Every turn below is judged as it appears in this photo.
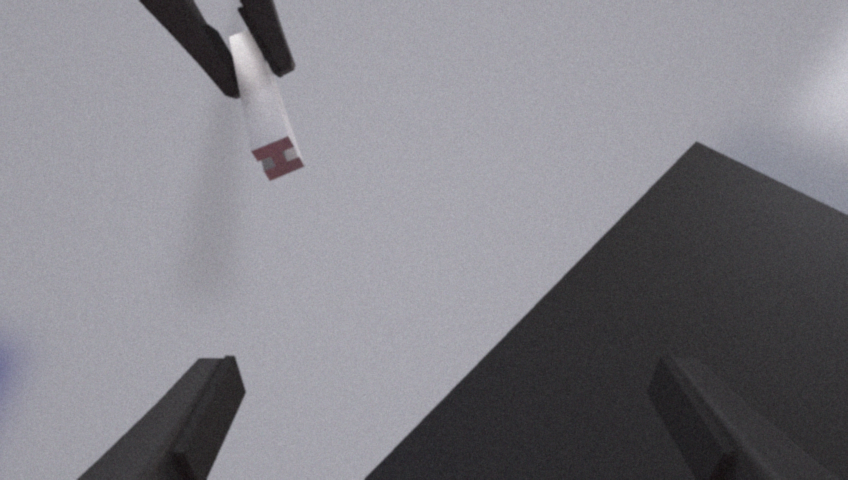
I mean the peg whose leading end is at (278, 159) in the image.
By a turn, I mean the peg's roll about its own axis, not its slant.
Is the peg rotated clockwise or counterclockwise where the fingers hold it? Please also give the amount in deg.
clockwise, 5.4°
